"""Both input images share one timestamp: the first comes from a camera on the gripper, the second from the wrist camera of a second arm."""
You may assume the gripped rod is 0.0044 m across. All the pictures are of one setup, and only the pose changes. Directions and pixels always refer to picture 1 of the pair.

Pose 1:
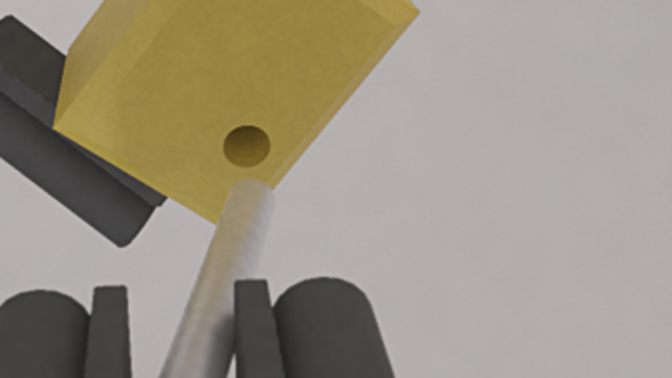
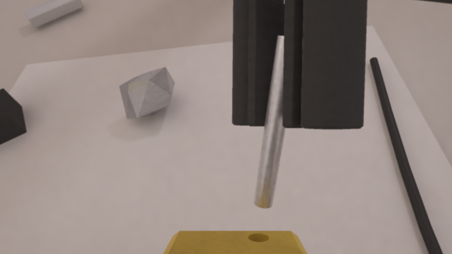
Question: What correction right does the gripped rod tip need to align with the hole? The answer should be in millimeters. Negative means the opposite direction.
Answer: 0.5

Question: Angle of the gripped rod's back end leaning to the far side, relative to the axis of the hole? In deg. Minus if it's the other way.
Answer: -7

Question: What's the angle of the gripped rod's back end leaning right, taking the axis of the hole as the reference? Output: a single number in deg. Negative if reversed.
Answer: -15
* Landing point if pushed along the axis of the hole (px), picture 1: [243, 155]

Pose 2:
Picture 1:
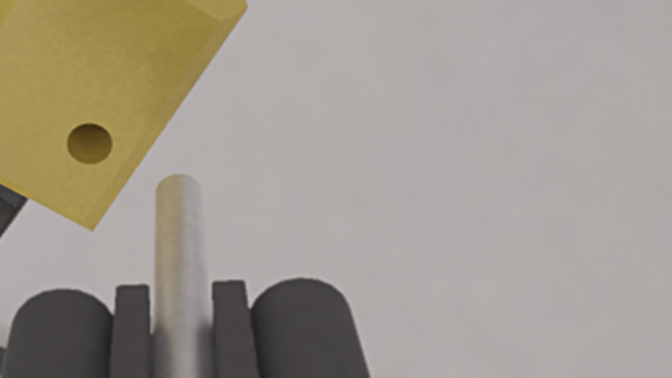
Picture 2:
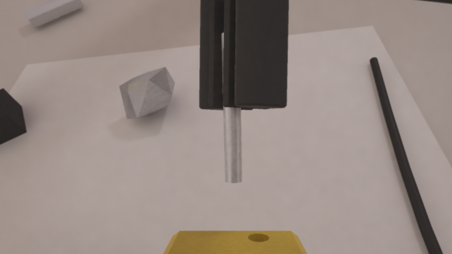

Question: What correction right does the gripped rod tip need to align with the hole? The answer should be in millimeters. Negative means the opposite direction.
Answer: -9.0

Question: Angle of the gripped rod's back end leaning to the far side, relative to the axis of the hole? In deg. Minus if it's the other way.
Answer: -2

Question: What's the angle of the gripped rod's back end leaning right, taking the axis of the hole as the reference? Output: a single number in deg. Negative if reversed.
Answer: 0
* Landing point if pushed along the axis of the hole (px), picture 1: [176, 134]
